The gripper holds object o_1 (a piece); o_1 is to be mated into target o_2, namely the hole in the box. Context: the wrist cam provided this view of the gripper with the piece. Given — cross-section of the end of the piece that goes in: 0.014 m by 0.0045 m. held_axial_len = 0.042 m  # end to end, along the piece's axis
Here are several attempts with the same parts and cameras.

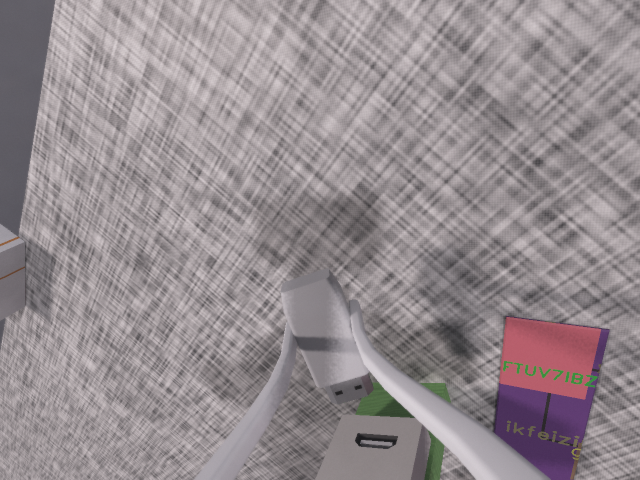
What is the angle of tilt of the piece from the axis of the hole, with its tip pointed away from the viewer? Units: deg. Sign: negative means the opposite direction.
0

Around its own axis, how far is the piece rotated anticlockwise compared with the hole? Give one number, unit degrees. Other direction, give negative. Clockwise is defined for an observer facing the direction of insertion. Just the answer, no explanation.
23

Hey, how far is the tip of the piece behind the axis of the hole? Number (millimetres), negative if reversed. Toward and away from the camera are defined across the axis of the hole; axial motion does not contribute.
-1.7

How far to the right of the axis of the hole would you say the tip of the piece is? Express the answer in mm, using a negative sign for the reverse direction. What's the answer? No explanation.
-1.3
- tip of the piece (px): (352, 395)
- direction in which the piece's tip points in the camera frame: [0.34, 0.89, 0.30]

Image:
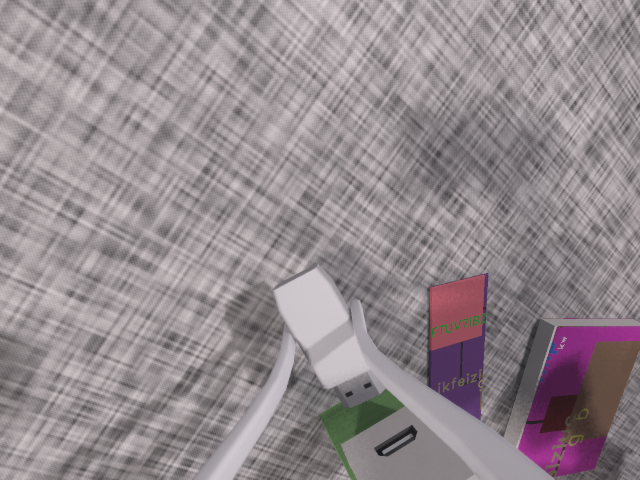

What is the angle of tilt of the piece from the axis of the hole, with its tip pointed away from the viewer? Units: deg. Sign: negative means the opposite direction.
-16

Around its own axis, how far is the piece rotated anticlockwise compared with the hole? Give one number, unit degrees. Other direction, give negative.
-20

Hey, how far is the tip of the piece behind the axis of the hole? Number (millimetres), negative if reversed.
-0.6

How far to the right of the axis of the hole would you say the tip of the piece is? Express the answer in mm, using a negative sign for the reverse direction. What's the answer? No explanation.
-4.6
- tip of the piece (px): (365, 397)
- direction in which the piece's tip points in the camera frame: [0.49, 0.87, 0.10]

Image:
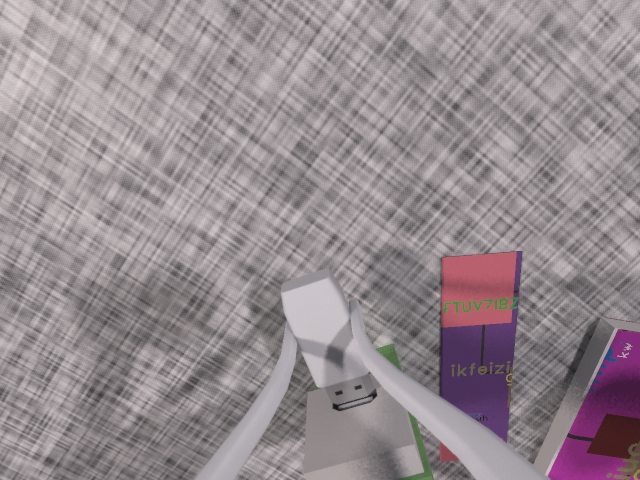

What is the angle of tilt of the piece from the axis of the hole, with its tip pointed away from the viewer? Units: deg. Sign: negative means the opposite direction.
0

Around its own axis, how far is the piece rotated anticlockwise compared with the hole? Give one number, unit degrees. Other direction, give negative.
0

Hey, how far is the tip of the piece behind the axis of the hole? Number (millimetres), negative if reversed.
0.0

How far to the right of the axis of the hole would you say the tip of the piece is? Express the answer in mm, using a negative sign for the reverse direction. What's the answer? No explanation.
0.0
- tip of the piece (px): (352, 395)
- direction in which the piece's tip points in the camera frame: [0.34, 0.89, 0.30]

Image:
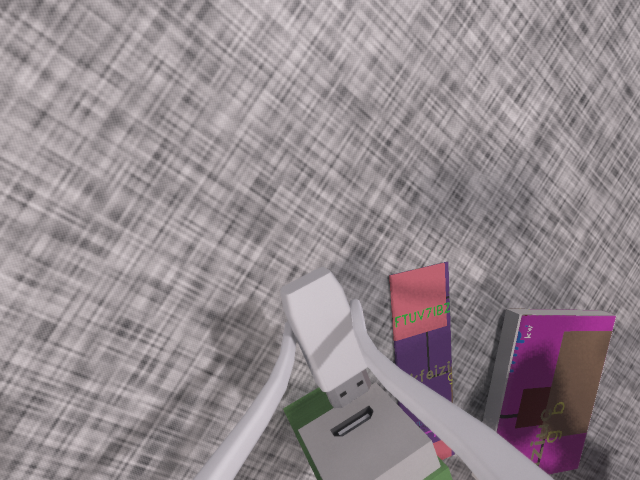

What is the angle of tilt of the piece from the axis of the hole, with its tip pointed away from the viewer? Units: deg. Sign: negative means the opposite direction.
0

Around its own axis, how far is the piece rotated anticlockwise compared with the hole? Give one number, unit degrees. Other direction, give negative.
2

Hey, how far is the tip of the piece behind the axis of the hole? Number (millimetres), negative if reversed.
0.9

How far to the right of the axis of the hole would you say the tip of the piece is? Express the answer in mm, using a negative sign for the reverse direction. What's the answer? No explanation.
3.0
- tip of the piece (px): (352, 395)
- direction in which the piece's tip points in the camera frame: [0.34, 0.89, 0.30]

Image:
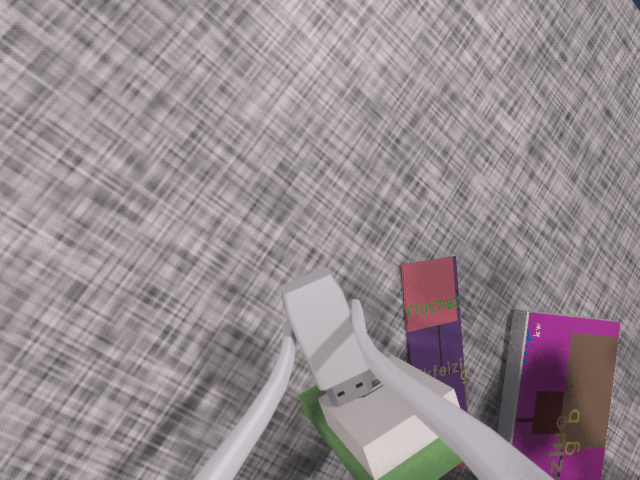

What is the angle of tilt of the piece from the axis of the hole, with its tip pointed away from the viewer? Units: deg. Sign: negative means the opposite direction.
9

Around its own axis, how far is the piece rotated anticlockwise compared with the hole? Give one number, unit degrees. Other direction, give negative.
-13

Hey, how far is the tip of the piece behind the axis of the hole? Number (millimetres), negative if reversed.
-2.1

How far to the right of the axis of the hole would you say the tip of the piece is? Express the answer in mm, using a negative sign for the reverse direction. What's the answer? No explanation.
-7.4
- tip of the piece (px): (352, 395)
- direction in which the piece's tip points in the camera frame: [0.34, 0.89, 0.30]

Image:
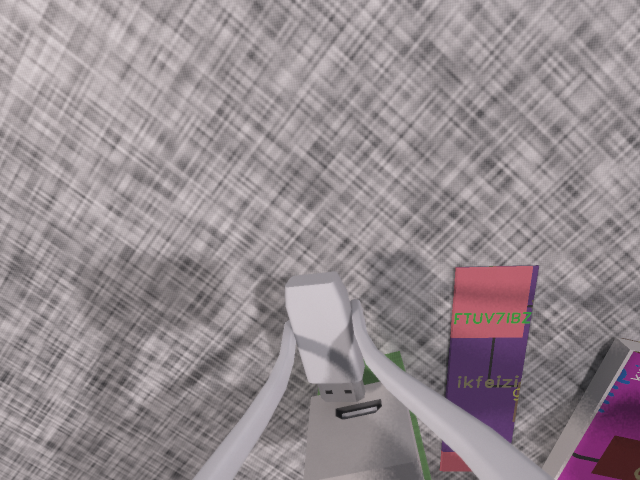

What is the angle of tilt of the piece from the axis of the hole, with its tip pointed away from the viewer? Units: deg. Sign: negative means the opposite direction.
1

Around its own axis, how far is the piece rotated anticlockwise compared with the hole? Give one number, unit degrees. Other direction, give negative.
-12

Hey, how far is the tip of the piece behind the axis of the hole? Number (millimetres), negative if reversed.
3.7

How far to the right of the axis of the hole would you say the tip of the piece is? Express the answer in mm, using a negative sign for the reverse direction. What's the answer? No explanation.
-3.3
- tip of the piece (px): (342, 397)
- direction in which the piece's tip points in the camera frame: [0.23, 0.92, 0.33]

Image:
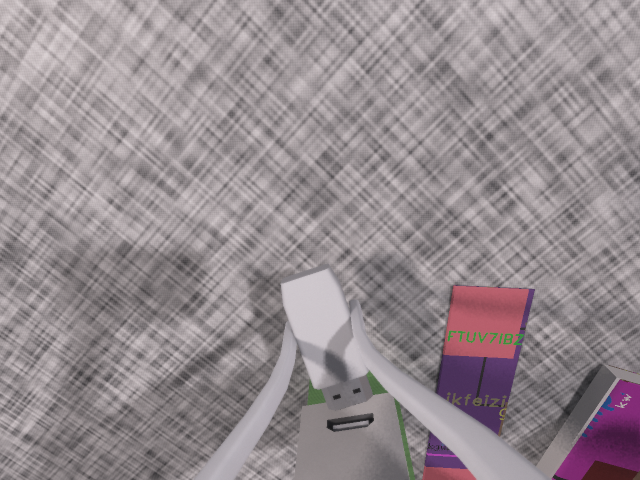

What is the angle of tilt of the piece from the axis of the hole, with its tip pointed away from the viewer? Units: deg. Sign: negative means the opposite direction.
-10

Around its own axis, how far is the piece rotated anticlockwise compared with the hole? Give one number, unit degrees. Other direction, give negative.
4

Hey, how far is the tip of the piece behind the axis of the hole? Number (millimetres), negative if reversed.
-0.4

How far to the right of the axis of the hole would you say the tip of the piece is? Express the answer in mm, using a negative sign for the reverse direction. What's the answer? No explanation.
1.8
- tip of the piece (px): (350, 402)
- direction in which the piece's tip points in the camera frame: [0.32, 0.94, 0.15]

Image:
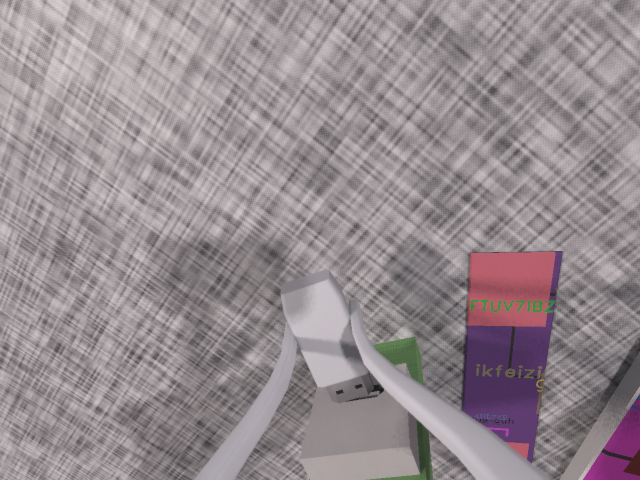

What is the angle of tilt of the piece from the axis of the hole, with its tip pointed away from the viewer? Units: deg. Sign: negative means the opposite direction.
1

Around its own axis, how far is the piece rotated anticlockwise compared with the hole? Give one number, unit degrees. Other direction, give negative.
10

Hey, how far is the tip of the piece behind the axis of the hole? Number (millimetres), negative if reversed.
0.7

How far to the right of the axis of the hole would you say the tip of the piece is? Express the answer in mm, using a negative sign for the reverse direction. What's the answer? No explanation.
-2.5
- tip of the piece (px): (353, 394)
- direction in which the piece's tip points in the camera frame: [0.35, 0.88, 0.33]
